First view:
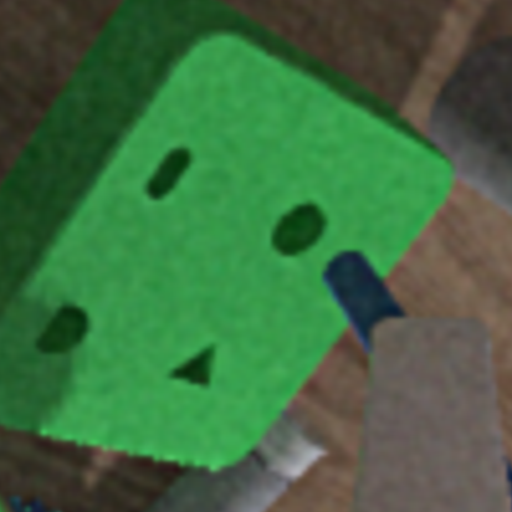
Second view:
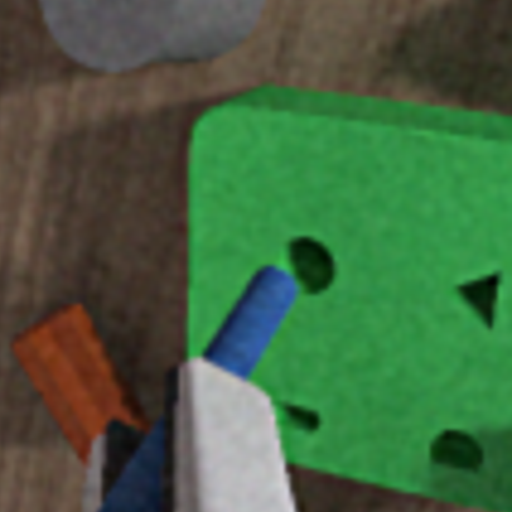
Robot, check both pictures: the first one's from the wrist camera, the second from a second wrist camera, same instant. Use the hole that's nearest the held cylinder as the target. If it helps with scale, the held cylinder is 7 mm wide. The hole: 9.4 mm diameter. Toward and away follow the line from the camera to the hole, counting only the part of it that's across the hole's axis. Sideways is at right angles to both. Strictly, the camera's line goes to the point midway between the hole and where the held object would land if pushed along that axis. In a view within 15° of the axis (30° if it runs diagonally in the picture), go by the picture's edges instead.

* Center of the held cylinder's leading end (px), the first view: (346, 271)
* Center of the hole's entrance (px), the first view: (299, 229)
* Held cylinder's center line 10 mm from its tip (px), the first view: (371, 309)
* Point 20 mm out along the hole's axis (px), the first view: (372, 311)
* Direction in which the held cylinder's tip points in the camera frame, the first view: [-0.35, -0.48, 0.81]
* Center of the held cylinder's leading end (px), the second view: (274, 285)
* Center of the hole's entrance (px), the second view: (306, 266)
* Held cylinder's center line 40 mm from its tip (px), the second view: (154, 477)
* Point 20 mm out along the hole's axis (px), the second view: (257, 312)
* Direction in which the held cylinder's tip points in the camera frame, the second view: [0.45, -0.58, 0.68]
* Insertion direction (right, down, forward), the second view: [0.48, -0.34, 0.81]
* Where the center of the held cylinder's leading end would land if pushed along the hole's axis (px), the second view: (301, 261)
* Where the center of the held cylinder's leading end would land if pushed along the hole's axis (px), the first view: (306, 226)
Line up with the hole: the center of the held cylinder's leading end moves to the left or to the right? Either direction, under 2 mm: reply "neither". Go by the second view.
neither
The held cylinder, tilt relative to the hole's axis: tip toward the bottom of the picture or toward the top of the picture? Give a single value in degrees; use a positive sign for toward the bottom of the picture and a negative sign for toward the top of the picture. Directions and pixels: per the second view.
-16
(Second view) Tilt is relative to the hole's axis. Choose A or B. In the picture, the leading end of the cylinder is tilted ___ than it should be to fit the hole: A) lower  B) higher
B
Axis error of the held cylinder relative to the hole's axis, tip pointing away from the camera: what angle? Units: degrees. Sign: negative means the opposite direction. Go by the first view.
15
